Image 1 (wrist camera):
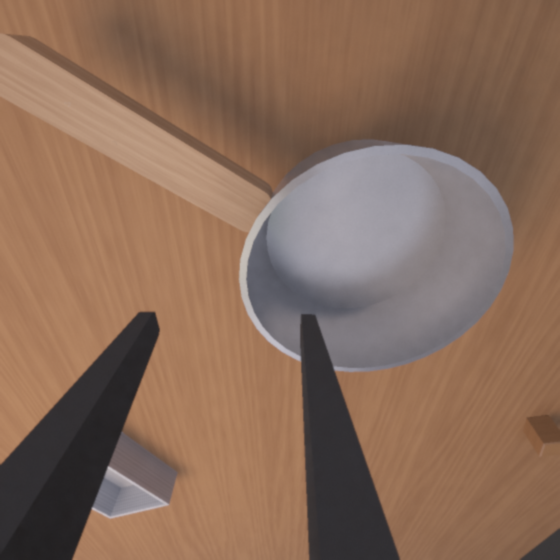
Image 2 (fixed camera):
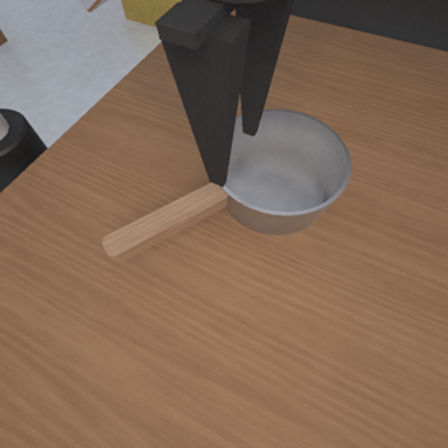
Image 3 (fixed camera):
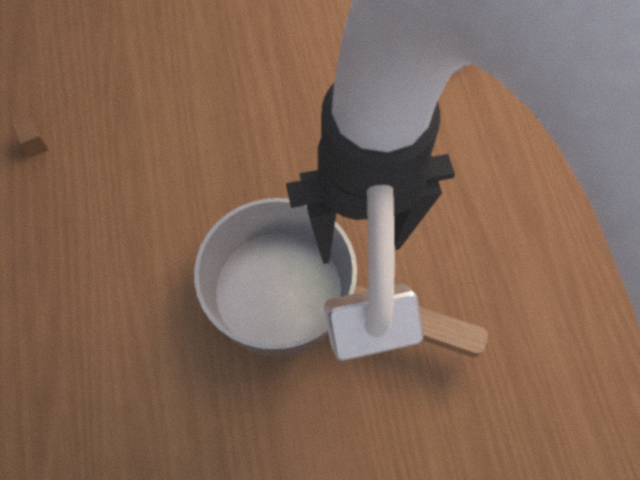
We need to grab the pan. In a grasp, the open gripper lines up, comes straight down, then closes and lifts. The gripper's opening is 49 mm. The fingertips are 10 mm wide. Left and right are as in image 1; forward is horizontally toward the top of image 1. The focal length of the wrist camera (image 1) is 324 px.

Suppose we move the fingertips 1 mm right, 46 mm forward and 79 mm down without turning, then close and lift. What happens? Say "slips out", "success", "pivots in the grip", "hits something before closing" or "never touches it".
hits something before closing

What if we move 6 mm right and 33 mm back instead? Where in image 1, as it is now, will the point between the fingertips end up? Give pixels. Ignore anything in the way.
(250, 384)

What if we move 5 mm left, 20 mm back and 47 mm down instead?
(236, 288)

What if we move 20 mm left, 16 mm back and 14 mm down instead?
(189, 327)

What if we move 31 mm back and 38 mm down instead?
(245, 318)

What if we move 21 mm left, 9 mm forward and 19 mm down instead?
(178, 268)

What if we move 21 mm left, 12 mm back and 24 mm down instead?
(191, 305)

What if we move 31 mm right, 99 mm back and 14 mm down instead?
(304, 441)

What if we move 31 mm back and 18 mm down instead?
(240, 348)
